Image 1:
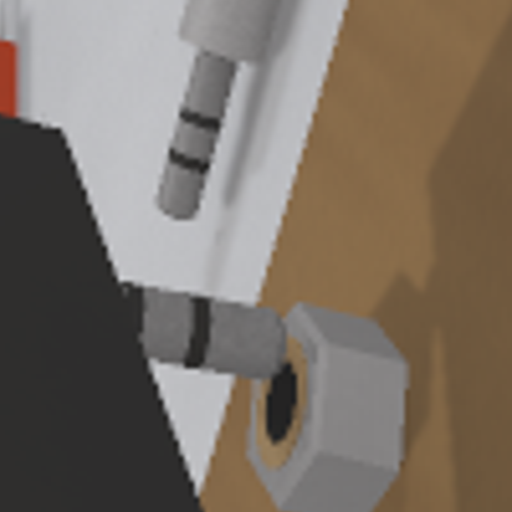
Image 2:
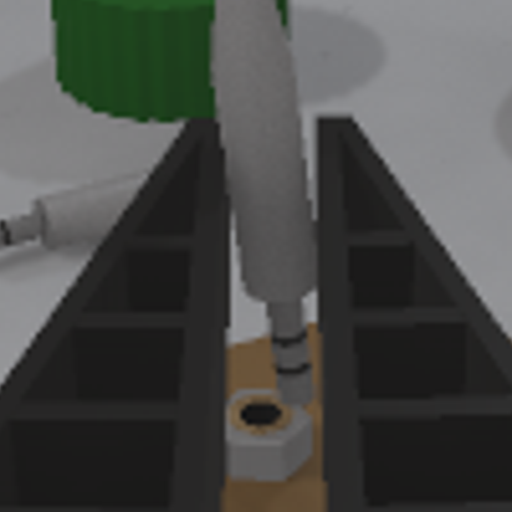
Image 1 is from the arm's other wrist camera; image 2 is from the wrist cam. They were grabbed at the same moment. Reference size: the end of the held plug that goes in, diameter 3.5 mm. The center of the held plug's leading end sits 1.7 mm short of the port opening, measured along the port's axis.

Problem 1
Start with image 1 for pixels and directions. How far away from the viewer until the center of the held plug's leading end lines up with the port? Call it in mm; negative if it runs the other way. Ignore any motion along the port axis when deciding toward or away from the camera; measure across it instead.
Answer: 3
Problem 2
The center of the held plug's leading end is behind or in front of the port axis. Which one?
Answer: In front
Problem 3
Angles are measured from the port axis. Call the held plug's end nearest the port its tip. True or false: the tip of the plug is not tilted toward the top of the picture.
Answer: False
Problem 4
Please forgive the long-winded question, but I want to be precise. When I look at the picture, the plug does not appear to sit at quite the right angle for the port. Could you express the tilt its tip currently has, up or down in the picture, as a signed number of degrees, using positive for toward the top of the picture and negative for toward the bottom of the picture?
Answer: +3°
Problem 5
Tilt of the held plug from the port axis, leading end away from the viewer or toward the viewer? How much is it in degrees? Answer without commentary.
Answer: 4 degrees toward
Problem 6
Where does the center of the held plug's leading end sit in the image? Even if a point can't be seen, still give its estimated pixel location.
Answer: (279, 346)
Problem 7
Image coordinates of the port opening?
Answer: (281, 402)
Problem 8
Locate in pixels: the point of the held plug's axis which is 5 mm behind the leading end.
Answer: (185, 329)
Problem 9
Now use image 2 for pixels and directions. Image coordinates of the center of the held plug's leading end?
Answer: (297, 400)
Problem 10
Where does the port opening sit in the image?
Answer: (260, 414)
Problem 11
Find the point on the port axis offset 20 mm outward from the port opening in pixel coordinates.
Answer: (255, 243)
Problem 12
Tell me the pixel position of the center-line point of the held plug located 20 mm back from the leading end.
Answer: (274, 227)
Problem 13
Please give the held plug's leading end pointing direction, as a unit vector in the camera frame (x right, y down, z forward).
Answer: [0.10, 0.94, 0.33]
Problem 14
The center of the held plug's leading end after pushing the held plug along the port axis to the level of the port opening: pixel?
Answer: (297, 413)
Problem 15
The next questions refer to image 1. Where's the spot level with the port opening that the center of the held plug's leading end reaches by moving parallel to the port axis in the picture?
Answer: (308, 354)
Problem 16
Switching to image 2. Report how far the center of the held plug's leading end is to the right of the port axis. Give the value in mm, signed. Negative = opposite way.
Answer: 4
